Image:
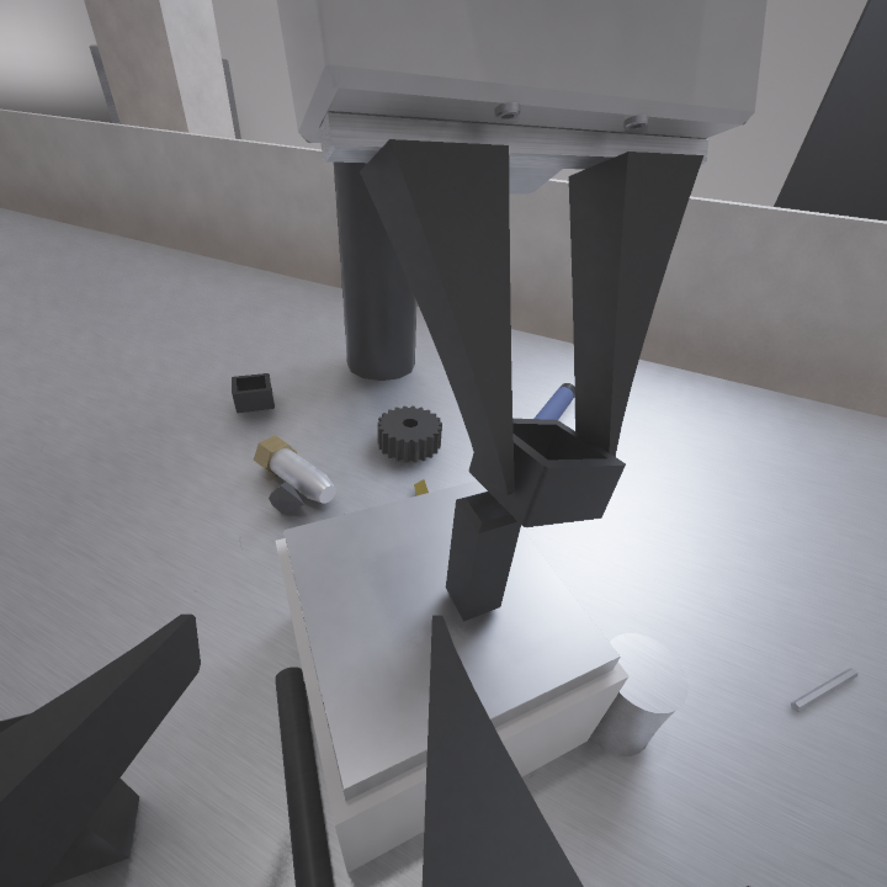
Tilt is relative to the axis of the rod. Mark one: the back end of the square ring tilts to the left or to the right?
right

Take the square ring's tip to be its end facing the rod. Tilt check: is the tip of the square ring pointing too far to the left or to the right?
left

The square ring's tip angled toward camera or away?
toward

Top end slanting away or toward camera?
away

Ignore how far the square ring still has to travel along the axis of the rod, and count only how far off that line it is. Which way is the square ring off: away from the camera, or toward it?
away

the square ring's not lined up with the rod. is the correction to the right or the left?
to the left

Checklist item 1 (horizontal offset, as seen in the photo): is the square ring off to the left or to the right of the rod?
Right

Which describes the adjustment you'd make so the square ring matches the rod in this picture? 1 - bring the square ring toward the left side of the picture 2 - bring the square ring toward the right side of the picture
1
